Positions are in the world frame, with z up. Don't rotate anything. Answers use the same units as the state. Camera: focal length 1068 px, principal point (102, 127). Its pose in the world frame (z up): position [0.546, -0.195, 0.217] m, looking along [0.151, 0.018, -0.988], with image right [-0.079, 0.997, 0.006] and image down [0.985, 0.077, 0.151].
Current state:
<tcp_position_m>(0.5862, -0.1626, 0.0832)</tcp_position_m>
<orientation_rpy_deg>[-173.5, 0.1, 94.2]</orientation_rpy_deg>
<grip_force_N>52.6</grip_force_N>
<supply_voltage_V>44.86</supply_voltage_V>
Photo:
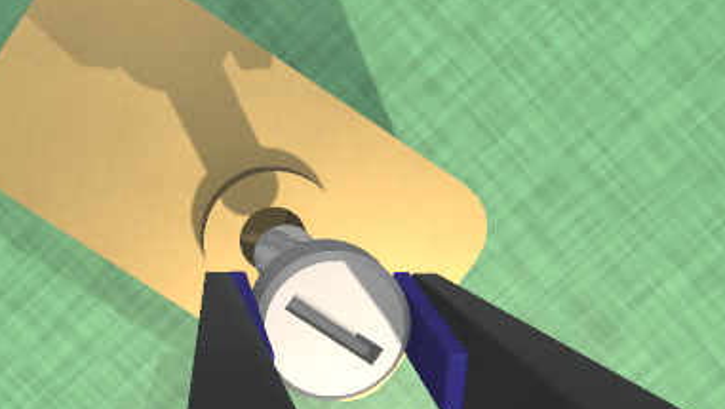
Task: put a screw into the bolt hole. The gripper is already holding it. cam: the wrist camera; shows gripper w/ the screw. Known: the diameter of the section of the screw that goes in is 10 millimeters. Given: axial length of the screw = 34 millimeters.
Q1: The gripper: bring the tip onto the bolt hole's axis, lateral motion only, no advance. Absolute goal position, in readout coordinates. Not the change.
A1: (0.5866, -0.1625, 0.0832)
